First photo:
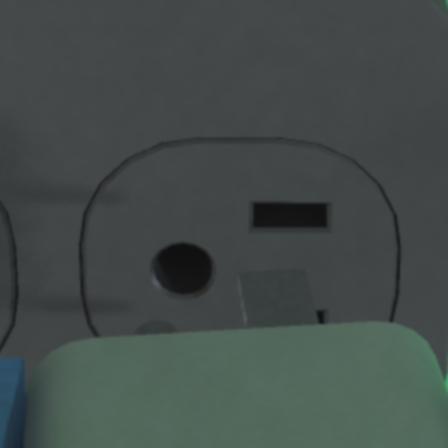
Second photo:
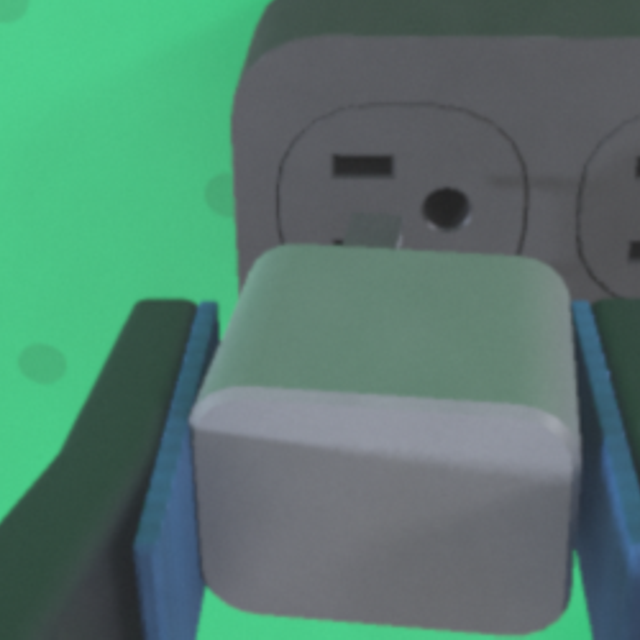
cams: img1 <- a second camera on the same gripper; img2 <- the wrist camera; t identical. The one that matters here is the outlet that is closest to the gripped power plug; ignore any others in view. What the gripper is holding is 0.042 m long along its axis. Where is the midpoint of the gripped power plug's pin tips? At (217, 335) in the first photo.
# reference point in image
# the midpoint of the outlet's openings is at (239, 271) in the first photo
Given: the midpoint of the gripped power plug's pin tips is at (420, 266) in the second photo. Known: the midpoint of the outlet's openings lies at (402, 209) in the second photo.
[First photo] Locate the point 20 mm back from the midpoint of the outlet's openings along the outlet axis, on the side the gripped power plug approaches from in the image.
(238, 387)

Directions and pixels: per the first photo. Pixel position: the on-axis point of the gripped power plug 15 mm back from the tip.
(231, 436)

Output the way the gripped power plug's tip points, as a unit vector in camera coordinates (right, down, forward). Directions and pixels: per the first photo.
[-0.10, -0.37, 0.92]

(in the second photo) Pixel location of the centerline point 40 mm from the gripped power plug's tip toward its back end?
(383, 502)

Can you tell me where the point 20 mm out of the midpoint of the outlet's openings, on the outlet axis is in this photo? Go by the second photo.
(403, 297)

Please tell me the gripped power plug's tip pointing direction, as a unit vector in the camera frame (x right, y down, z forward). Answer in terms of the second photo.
[0.10, -0.33, 0.94]

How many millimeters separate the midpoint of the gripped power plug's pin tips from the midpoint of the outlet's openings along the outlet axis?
13 mm

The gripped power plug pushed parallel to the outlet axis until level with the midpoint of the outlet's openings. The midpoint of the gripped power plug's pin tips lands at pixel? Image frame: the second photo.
(418, 213)

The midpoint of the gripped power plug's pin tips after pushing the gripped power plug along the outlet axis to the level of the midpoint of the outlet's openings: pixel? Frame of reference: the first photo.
(219, 266)

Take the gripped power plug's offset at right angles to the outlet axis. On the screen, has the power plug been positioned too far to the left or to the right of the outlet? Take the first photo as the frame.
It has been positioned too far to the left.

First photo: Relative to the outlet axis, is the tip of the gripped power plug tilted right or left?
Left

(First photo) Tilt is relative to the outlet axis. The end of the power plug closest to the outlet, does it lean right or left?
It leans left.

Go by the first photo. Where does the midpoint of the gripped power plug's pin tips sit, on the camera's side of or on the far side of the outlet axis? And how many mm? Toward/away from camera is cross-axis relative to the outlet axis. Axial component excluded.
Camera's side, 1 mm
